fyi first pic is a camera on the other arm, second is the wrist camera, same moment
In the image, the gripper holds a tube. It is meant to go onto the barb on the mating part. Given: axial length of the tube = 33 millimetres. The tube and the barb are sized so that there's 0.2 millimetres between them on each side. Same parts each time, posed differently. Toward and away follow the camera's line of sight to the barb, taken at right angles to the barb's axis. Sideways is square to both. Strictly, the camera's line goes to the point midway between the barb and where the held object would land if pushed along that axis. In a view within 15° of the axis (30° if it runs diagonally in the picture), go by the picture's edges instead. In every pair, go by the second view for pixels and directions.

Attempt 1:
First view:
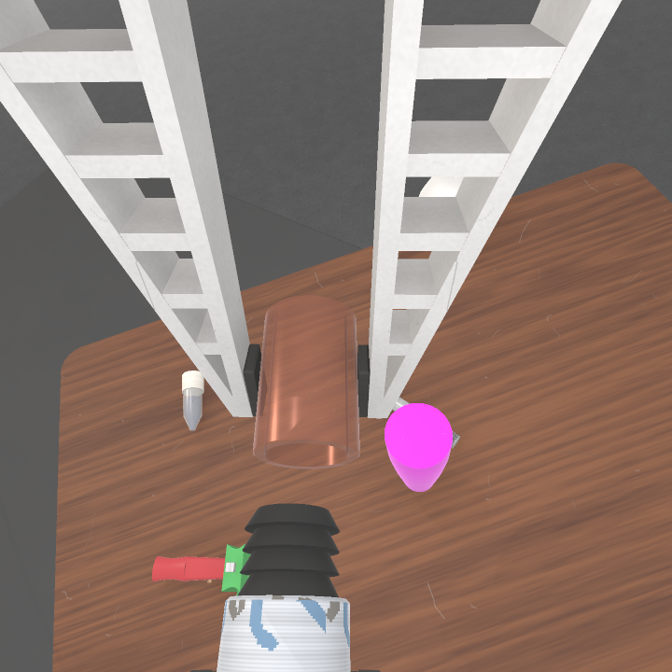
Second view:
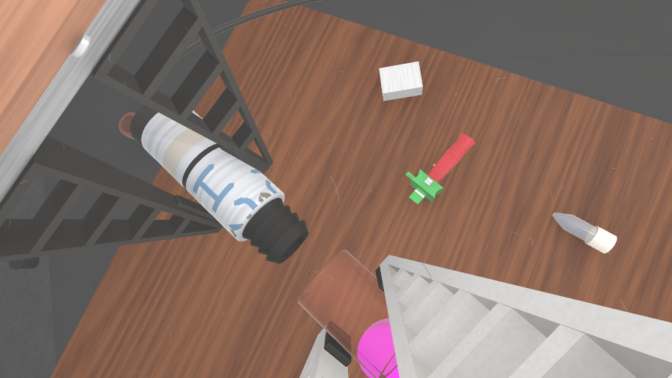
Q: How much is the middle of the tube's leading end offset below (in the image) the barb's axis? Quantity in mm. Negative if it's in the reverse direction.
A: 0
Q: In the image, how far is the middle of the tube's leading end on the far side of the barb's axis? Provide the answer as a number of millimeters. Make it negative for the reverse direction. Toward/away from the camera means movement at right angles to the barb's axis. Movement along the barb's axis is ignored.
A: 5
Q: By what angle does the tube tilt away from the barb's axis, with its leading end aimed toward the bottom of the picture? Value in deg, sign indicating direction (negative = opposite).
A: 0
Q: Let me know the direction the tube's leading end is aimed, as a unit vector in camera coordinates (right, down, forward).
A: [-0.73, -0.63, 0.25]

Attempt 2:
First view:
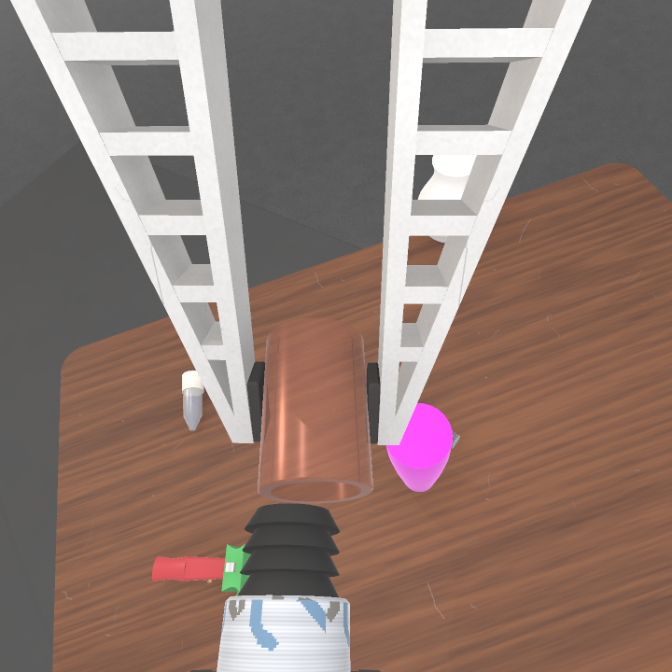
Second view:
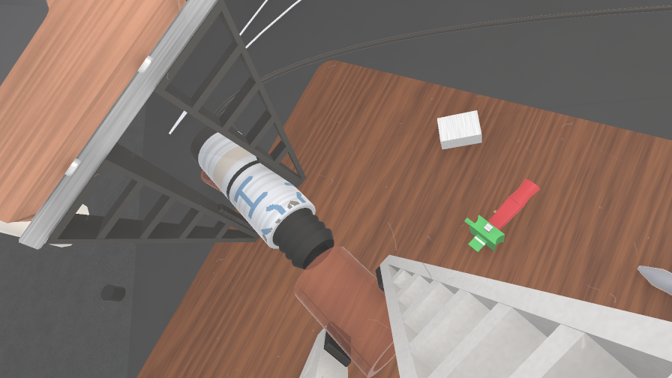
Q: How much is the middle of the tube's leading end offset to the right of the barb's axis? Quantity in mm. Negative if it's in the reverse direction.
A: -3
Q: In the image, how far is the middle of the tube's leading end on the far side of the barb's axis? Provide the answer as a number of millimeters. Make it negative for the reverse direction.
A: 2
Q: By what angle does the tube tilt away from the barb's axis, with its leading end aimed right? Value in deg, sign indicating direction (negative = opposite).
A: -2
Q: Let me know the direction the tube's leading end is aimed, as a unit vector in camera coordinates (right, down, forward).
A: [-0.67, -0.57, 0.48]

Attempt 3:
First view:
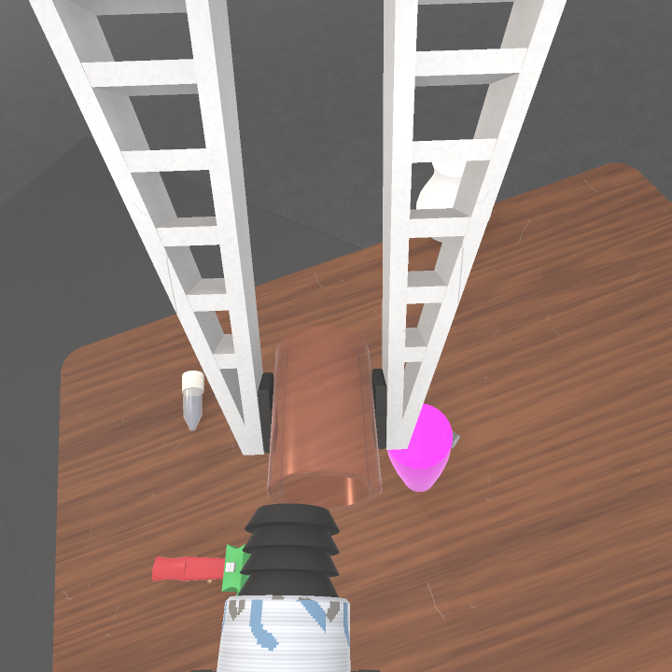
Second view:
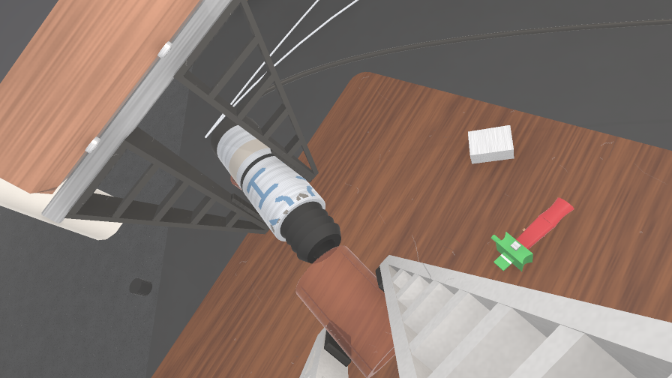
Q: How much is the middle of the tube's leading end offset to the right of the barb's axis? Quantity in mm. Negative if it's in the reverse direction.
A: -5
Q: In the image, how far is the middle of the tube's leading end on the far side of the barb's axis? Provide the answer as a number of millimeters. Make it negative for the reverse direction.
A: 3
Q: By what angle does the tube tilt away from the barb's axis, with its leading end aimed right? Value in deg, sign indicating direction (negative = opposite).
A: -4
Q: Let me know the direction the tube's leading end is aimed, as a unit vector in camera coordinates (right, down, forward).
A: [-0.65, -0.61, 0.44]

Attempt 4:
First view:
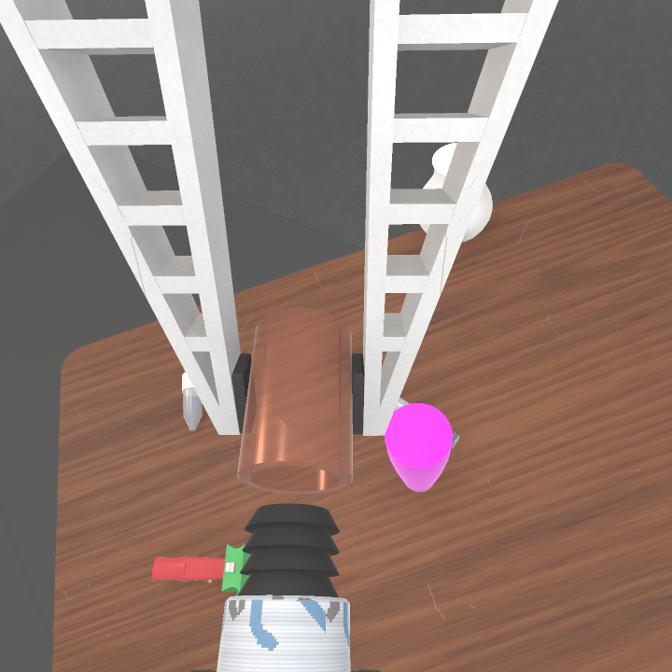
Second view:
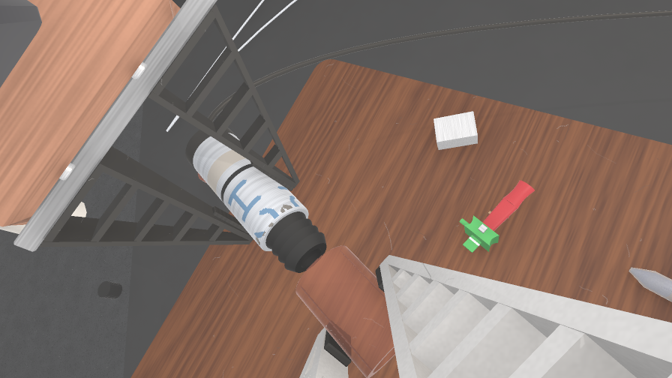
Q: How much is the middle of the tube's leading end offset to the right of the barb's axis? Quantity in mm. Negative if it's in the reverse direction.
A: 0
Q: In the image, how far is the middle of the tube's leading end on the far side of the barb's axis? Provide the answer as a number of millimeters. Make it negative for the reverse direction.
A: 0
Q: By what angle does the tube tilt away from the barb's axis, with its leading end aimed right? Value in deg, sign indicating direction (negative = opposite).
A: 0
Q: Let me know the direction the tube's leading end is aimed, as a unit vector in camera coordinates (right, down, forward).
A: [-0.65, -0.61, 0.44]

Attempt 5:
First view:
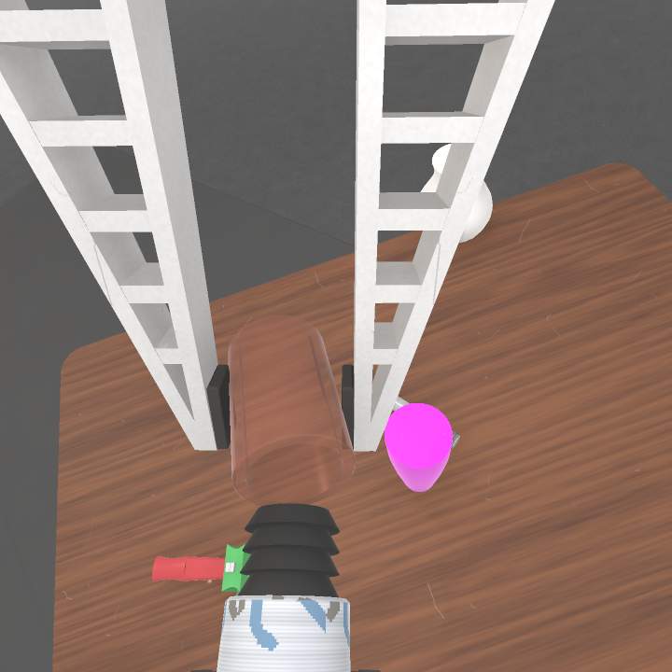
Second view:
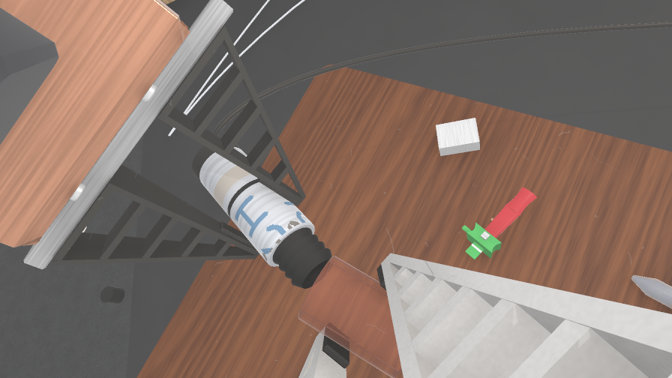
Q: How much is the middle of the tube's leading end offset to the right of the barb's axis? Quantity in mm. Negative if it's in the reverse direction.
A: -3
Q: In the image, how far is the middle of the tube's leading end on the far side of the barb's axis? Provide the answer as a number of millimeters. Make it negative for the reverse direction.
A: -6
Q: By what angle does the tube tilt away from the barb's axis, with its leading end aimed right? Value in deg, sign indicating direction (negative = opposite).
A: -17
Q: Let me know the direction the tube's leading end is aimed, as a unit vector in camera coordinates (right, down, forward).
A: [-0.86, -0.47, 0.18]

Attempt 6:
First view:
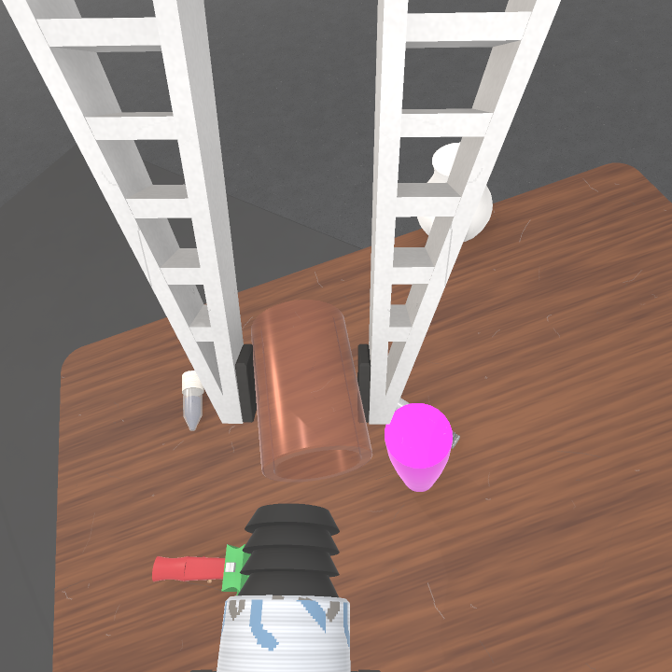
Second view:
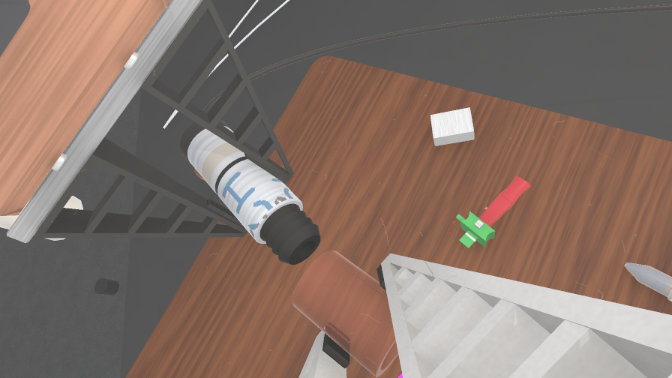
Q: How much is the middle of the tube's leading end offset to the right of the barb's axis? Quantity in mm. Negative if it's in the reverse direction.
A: -4
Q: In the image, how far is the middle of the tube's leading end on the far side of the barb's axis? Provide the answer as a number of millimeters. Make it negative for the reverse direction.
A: 2
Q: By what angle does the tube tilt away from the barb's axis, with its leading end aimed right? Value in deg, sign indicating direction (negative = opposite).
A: -9
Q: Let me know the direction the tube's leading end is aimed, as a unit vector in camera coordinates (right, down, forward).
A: [-0.75, -0.47, 0.46]
